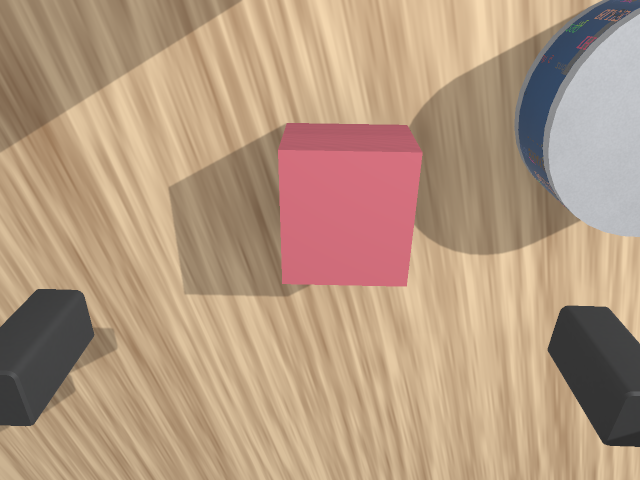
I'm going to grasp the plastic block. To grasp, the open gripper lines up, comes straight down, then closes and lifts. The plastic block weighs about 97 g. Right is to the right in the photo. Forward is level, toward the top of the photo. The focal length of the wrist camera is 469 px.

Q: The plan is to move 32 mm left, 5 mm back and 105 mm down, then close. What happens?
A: A finger hits the plastic block on the way in.

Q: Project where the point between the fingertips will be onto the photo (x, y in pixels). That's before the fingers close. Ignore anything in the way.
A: (250, 173)

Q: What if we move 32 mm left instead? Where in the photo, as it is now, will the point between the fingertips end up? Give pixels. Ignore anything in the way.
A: (175, 319)
